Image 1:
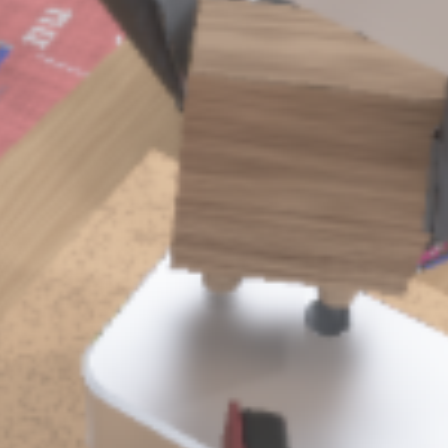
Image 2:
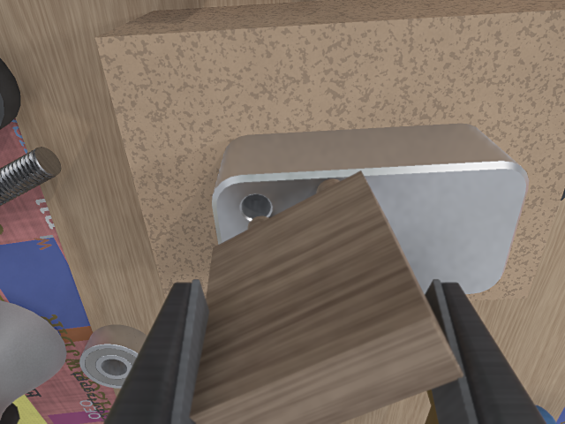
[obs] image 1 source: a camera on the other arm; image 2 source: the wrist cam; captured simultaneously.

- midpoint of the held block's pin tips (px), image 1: x=278, y=285
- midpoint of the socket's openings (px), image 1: x=277, y=290
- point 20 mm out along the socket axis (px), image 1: x=290, y=222
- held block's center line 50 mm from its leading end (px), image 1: x=327, y=93
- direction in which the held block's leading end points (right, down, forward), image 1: [-0.03, 0.45, 0.89]
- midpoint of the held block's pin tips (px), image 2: x=295, y=209
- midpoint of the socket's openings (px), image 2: x=295, y=206
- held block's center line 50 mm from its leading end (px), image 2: x=318, y=354
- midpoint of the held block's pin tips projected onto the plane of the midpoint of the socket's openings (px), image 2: x=295, y=206
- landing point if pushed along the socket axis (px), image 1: x=277, y=290
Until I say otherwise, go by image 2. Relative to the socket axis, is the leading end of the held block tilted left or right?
left
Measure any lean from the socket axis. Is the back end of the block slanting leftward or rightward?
It slants rightward.
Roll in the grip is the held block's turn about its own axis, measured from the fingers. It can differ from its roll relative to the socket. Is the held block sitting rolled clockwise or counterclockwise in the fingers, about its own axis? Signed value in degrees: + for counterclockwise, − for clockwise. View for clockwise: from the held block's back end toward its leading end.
30
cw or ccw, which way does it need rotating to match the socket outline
cw
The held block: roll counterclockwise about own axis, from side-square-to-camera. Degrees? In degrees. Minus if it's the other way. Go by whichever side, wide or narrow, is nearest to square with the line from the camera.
22
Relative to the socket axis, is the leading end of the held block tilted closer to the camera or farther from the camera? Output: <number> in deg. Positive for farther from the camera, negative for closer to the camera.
-1
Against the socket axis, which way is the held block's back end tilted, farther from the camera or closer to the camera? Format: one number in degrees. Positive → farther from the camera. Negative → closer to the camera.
1
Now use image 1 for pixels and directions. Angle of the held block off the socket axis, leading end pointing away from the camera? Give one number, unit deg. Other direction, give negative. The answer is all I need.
1
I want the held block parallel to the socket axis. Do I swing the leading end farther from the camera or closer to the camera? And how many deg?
closer, 1°
